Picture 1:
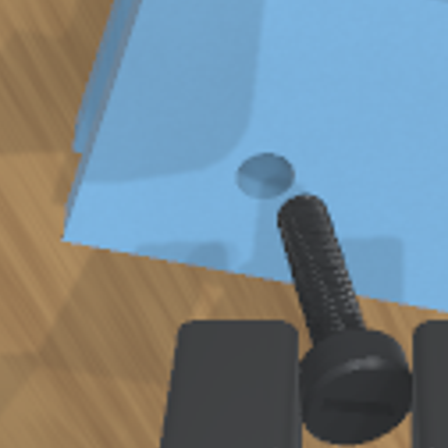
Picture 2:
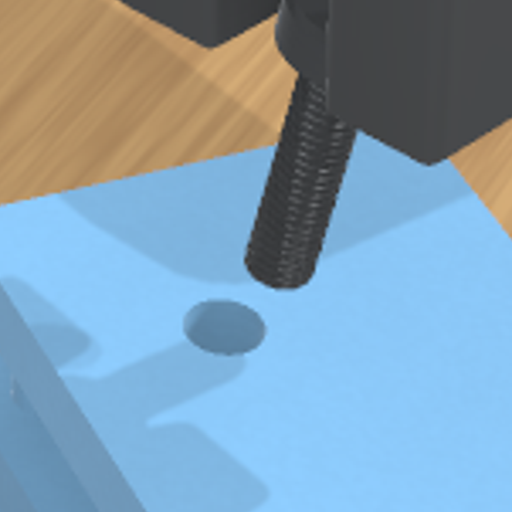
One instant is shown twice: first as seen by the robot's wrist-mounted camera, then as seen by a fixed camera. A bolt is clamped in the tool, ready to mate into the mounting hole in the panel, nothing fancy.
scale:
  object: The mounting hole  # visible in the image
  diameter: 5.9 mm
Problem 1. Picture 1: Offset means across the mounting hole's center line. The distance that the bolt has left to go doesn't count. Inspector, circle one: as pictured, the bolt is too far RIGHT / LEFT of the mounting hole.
Right
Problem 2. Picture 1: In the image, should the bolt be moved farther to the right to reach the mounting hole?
No
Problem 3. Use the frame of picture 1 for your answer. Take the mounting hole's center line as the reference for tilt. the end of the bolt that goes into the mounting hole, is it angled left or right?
left
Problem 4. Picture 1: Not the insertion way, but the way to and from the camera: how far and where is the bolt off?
0.9 mm too close to the camera
